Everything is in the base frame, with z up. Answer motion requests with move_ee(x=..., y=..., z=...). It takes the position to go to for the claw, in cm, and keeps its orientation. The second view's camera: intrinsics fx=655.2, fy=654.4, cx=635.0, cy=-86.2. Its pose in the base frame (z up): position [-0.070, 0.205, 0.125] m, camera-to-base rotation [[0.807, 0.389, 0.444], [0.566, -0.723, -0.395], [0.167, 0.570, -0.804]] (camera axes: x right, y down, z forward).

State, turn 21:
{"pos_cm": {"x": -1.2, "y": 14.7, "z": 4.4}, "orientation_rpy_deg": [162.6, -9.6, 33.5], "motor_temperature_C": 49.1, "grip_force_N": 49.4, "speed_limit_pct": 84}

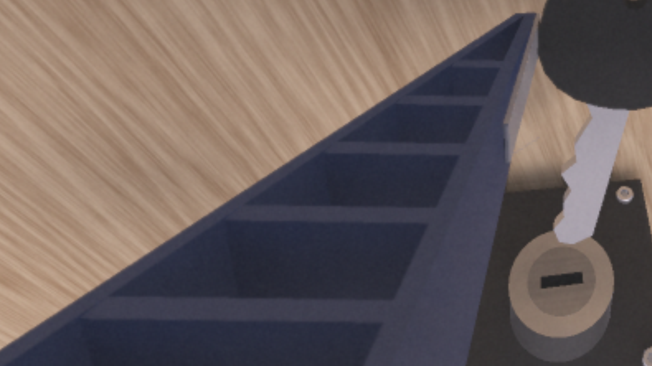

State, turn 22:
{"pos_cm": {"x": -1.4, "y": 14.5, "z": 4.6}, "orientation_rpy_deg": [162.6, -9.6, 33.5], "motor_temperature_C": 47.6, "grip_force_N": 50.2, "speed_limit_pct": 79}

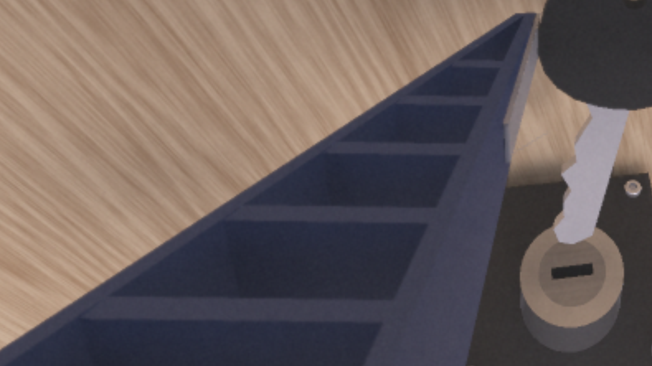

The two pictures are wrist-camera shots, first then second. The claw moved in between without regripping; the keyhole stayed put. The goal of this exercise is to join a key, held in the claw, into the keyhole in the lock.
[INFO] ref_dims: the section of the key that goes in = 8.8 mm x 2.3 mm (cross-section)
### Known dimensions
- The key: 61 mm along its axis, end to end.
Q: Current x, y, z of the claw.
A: {"x": -1.4, "y": 14.5, "z": 4.6}
